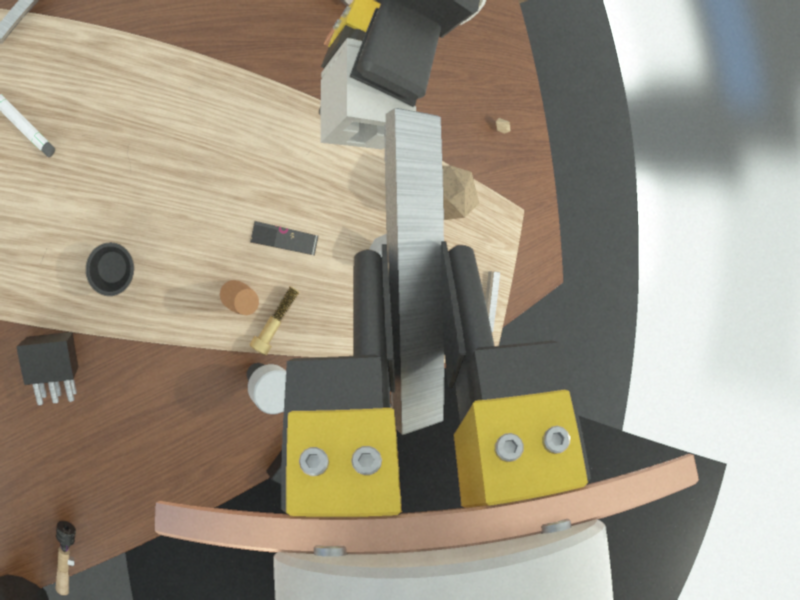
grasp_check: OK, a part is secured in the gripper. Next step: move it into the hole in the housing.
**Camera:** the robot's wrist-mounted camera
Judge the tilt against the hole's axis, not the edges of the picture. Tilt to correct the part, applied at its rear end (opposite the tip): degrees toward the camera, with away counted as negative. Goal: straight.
6°

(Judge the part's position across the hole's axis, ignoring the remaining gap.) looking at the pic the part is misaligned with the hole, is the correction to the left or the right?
to the left

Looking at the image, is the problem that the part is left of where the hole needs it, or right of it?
It's right of it.

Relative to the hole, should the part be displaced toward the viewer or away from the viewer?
Away from the viewer

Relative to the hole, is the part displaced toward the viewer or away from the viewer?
Toward the viewer

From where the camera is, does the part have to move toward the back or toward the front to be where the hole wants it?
back
